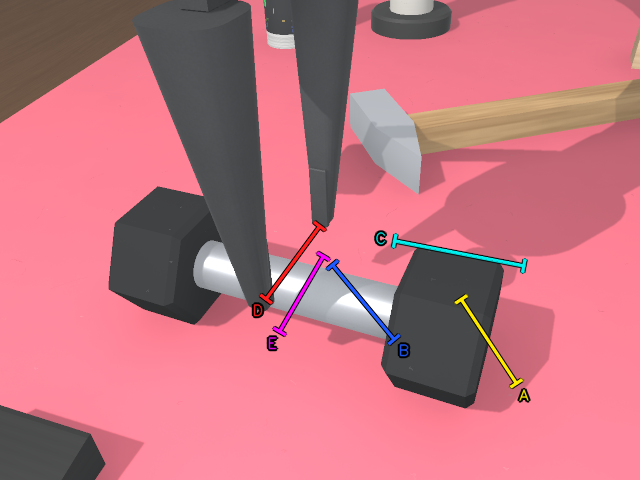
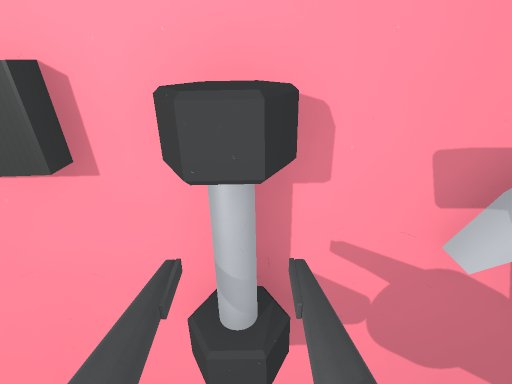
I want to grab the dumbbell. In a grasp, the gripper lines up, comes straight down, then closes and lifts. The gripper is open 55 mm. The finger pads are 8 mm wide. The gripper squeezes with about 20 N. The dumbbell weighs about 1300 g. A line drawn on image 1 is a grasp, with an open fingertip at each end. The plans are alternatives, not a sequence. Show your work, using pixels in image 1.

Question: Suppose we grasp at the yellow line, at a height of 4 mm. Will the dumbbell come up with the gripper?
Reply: Open fingertips: (461, 299) and (516, 383)
Way in: clear.
The fingers overlap it by 50 mm from their tips.
They meet a corner or a slope.
That's too steep for friction to hold.
Answer: No.

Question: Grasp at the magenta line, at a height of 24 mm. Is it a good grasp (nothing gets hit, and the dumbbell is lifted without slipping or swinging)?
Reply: Open fingertips: (279, 331) and (323, 256)
Way in: clear.
The fingers overlap it by 17 mm from their tips.
Width at the pads: 24 mm
Once gripped, the pads press on it head-on.
Weight: about 1300 g
Center of mass: (298, 288), 1 mm horizontally from the middle of where it's gripped
The pads can hold that.
Answer: Yes
